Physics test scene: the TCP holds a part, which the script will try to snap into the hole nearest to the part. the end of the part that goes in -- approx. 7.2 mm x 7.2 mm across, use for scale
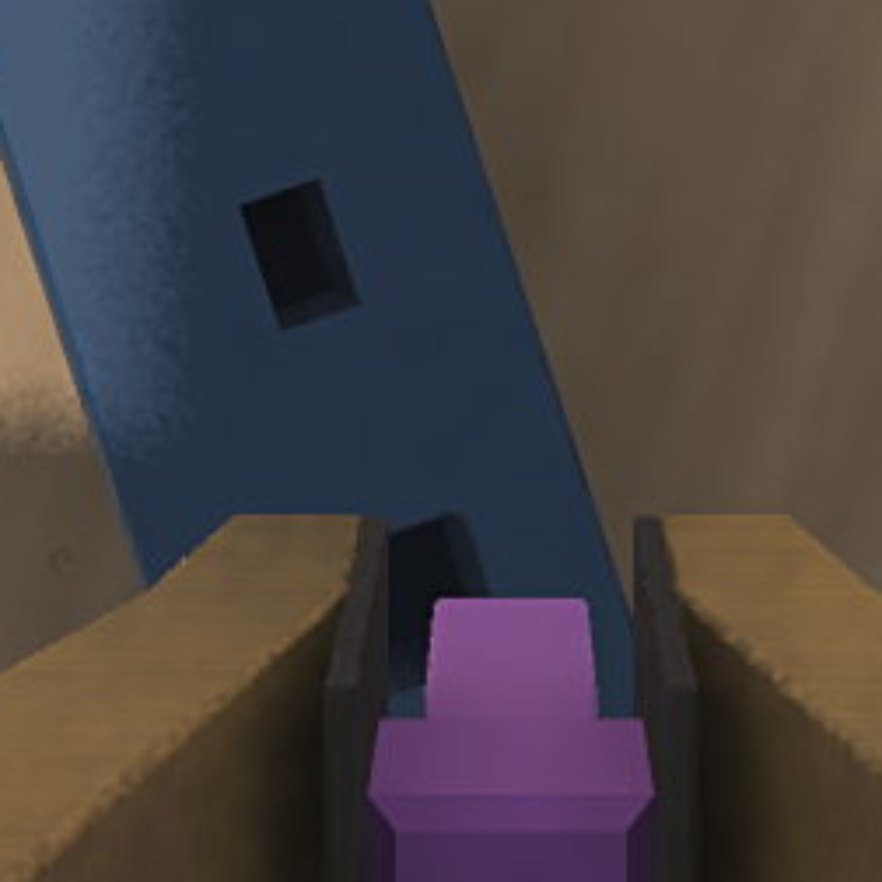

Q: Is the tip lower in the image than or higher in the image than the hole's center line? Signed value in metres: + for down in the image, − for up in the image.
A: -0.0005

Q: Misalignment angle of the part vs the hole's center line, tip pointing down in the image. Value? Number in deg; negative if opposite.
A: -2.8

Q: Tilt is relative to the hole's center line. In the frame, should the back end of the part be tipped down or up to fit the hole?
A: up

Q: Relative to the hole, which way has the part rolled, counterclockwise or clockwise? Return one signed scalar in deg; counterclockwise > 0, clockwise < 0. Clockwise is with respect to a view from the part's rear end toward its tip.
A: -18.2

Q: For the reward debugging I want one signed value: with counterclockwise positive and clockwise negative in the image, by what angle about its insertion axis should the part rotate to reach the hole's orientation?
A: 18.2°

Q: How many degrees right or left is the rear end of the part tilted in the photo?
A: 9.4° left.

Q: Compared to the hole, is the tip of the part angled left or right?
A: Right.

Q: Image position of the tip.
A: (510, 675)

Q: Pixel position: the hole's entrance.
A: (415, 607)

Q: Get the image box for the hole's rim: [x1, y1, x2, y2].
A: [319, 509, 511, 706]

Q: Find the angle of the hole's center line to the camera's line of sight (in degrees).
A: 11.5

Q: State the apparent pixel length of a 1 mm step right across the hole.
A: 18.4

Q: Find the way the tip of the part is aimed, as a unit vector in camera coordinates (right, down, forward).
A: [0.00, 0.00, 1.00]

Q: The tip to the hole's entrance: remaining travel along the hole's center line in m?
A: Unclear from nearly end-on: roughly 0.0110 to 0.0330 m. A side view would help.

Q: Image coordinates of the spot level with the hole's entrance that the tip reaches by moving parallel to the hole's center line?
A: (433, 598)

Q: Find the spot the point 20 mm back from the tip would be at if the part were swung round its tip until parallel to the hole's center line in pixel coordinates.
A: (589, 753)
